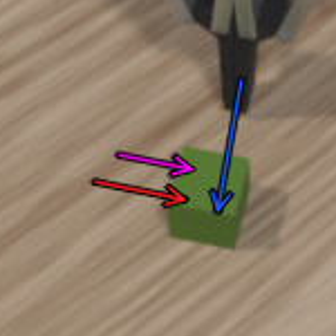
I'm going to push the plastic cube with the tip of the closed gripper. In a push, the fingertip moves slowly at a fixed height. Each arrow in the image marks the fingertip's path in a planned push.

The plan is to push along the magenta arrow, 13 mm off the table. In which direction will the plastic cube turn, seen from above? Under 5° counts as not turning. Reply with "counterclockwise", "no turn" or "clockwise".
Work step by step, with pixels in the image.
The push goes from (118, 155) to (191, 169).
In the image, it goes mostly right.
The center of mass is at (209, 198).
The push's line passes above the center of mass.
Pushing right, above the center of mass, turns it clockwise.
Answer: clockwise
